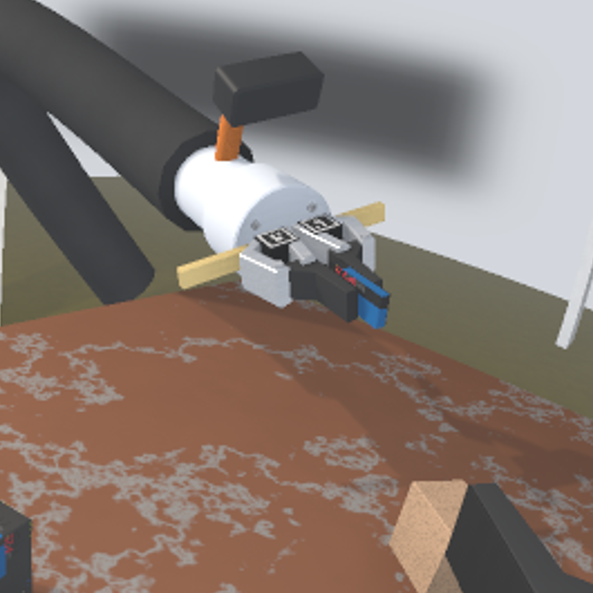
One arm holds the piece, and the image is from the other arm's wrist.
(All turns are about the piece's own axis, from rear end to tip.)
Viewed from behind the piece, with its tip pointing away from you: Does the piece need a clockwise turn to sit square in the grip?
yes

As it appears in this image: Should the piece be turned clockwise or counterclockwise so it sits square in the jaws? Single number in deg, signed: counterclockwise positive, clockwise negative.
+9.9

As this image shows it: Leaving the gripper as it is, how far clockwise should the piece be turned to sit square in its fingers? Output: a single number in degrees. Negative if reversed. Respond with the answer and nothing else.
-9.9
